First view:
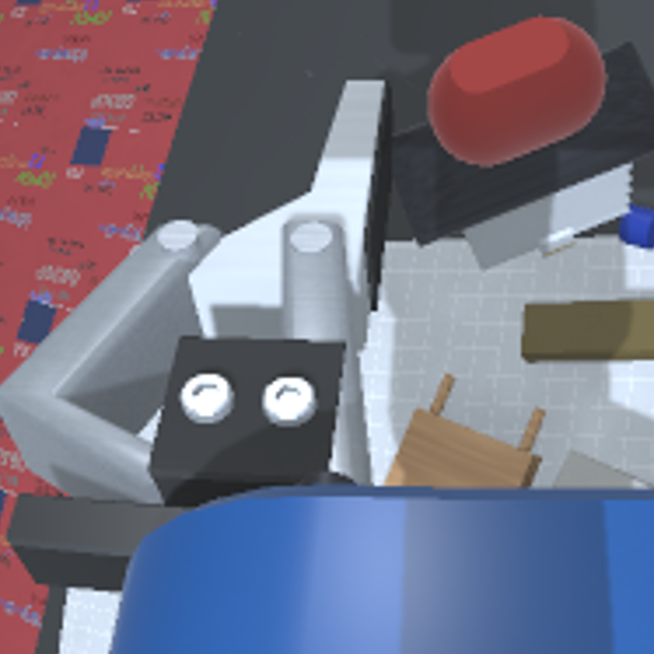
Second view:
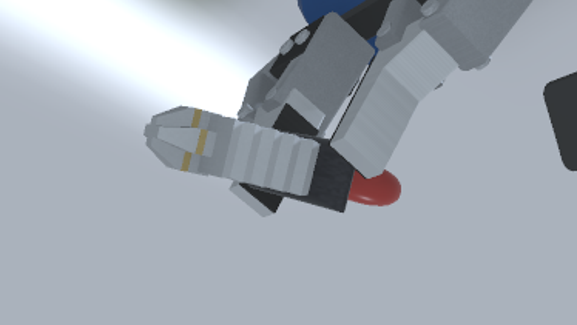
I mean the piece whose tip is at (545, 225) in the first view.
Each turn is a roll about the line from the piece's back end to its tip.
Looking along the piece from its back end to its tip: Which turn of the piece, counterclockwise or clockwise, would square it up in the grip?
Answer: Clockwise
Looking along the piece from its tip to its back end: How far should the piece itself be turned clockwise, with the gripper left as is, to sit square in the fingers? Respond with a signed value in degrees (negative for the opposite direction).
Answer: -22
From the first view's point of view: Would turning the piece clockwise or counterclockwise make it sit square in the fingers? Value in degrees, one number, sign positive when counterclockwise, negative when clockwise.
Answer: -22
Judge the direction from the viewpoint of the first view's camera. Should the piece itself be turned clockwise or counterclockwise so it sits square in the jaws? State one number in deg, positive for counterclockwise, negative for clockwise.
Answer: -22
